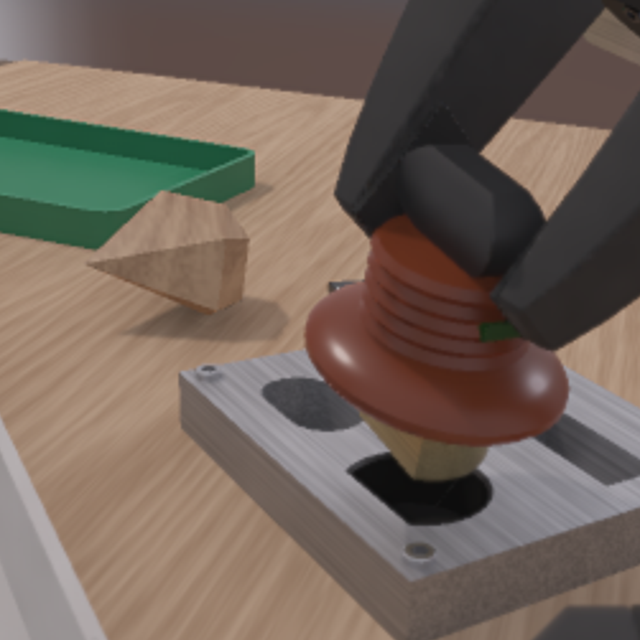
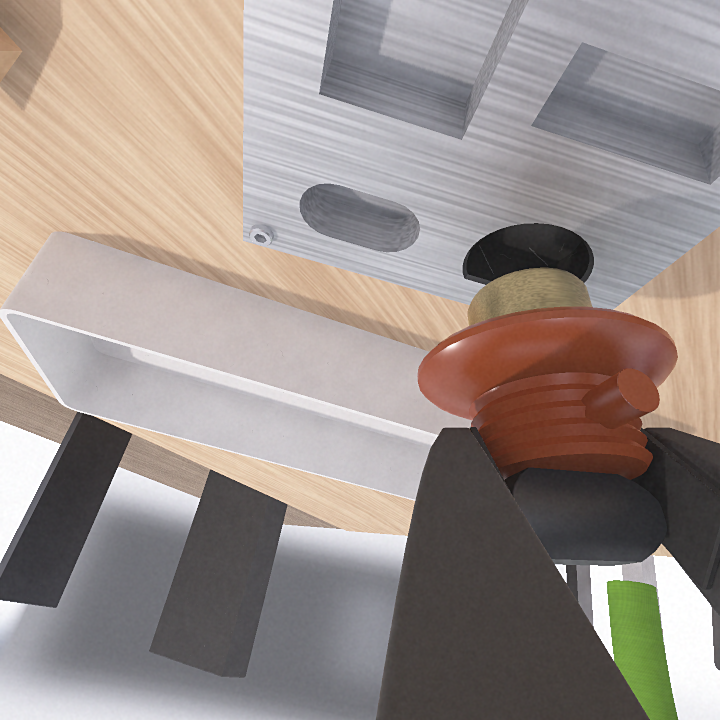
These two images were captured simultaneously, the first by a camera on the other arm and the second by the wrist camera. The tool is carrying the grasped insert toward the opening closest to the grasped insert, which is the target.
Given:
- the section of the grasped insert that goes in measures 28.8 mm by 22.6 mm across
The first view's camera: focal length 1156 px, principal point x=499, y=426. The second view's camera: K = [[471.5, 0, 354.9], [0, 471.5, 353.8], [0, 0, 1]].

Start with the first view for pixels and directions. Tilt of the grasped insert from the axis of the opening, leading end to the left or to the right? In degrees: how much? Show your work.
Leading end at x=418, y=440
50 mm back along its center line: x=467, y=221
If it were straight, that would be at x=434, y=205
The difference has a component of 33.5 px to the right
At about 5.38 px/mm, that's 33.5 / 5.38 = 6.2 mm
Its rear end leans asin(6.2 / 50) = 7° that way, so its leading end points to the left
Final answer: 7° left
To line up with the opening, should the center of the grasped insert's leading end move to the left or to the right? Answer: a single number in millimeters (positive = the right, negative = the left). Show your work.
Leading end at x=418, y=440, opening at x=416, y=486
Gap along the axis ≈ 10.9 mm
Pushed straight in, it lands at x=415, y=486
Its miss has a component of 1.0 px to the left
Scale that way ≈ 4.74 px/mm
Offset = 1.0 / 4.74 = 0.2 mm
Final answer: +0.2
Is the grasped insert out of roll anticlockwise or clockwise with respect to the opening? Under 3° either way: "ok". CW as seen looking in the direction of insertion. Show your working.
Across its leading end, its midline runs from x=373, y=449 to x=461, y=432
Matched to the opening, that would run from x=374, y=450 to x=460, y=431
So it's rolled about 2° clockwise
Final answer: ok
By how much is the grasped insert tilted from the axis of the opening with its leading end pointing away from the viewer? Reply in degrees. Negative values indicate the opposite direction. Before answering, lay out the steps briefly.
If it were straight, the grasped insert would be seen about 63° from end-on
It's seen about 56° from end-on
Its rear end leans 63 - 56 = 7° toward the viewer, so its leading end points away from the viewer
Final answer: +7
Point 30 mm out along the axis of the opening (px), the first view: x=425, y=355
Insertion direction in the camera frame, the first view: [-0.09, 0.89, 0.44]
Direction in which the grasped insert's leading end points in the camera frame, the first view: [-0.22, 0.82, 0.54]
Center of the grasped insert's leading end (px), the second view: x=524, y=302
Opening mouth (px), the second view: x=525, y=269
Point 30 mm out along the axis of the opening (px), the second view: x=525, y=367
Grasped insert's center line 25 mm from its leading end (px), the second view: x=544, y=392
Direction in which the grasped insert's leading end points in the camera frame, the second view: [0.00, -0.87, 0.49]
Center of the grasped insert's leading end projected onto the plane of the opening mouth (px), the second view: x=524, y=269
